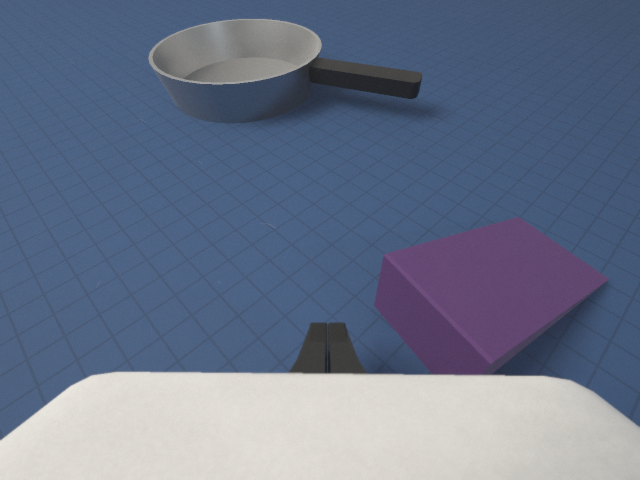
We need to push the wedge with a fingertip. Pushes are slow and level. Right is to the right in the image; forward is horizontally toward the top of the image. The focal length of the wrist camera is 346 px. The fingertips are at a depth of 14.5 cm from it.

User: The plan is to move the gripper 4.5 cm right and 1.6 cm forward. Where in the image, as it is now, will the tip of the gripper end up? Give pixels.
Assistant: [427, 300]

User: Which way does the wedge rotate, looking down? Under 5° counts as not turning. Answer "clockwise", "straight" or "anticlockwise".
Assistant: straight
